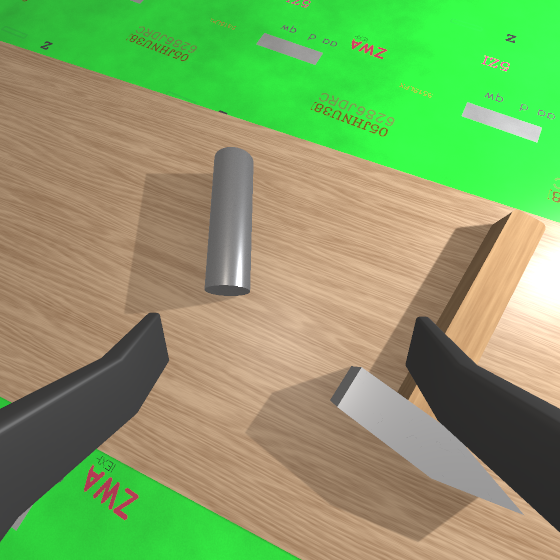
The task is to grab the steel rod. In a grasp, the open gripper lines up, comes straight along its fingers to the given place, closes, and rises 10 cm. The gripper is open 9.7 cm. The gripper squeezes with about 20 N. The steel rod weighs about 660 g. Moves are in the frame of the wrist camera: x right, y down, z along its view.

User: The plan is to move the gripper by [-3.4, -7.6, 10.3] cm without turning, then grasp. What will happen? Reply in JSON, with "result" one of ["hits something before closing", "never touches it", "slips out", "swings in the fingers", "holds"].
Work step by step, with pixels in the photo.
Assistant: Open fingertips: [177, 212] and [301, 213]
Their height above the table: 1.4 cm
Way in: clear.
The fingers overlap it by 3.3 cm from their tips.
Width at the pads: 3.1 cm
Once gripped, the pads press on it head-on.
Weight: about 660 g
Center of mass: [231, 221]
The pads can hold that.
Answer: {"result": "holds"}

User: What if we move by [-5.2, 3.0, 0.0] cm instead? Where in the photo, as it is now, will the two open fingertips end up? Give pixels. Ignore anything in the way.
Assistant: [36, 413] and [278, 419]
